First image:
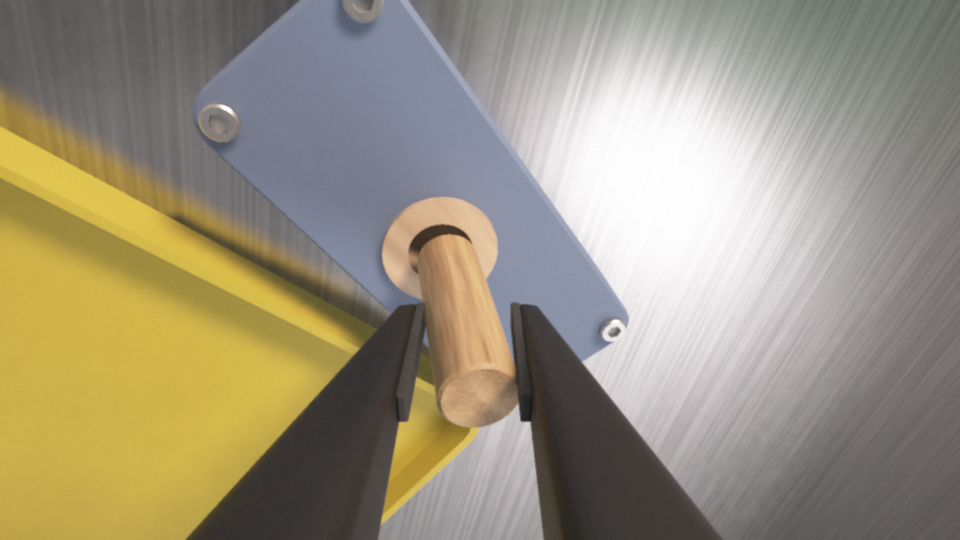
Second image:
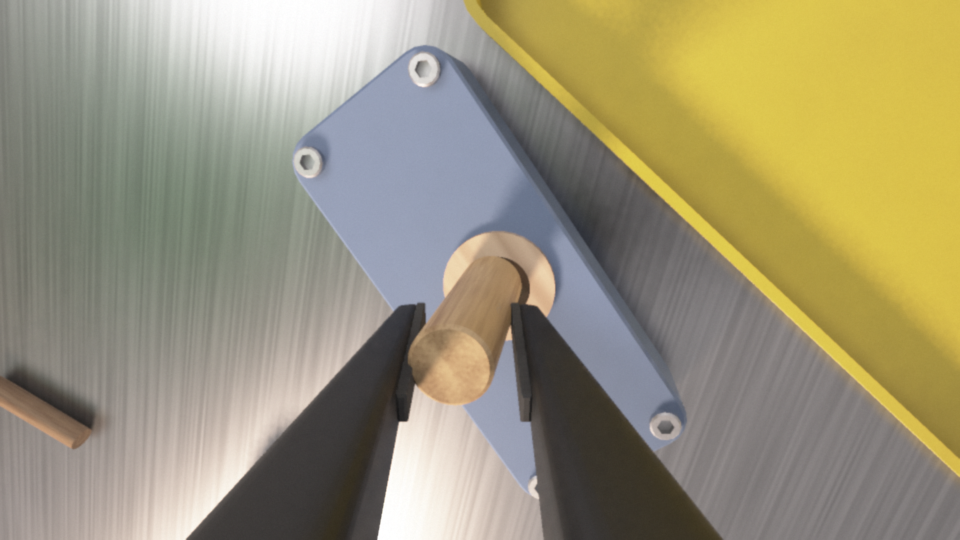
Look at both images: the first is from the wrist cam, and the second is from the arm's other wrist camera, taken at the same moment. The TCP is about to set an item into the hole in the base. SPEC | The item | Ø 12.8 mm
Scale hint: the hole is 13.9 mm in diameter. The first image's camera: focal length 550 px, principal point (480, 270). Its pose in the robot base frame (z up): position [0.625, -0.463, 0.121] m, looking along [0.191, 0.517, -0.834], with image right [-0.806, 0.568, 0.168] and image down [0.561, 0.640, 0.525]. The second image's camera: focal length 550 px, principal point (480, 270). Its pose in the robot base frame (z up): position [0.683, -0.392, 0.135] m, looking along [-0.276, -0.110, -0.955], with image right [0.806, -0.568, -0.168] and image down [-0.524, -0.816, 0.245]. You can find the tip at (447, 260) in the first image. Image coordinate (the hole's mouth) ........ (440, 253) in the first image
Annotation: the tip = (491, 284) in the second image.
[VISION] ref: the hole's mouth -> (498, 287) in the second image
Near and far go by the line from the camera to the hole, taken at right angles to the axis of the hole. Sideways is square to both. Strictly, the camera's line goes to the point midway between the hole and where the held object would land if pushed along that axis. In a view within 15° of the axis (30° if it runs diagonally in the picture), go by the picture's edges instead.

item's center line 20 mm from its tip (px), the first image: (460, 315)
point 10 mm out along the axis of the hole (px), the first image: (446, 279)
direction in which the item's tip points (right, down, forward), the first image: [-0.17, -0.51, 0.84]
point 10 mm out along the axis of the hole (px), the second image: (491, 301)
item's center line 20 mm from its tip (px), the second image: (475, 316)
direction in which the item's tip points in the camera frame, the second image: [0.17, -0.26, 0.95]
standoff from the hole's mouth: 1 mm
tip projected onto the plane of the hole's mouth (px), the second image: (492, 282)
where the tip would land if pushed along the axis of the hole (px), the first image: (446, 257)
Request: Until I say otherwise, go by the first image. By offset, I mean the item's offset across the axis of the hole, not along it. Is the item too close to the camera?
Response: No.
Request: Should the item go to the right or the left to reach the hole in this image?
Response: The left
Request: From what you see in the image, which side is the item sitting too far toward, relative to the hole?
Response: The right
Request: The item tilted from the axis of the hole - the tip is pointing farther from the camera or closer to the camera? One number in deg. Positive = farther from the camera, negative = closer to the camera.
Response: 1
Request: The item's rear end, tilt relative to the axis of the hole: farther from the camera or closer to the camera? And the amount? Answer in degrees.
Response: 1 degree closer
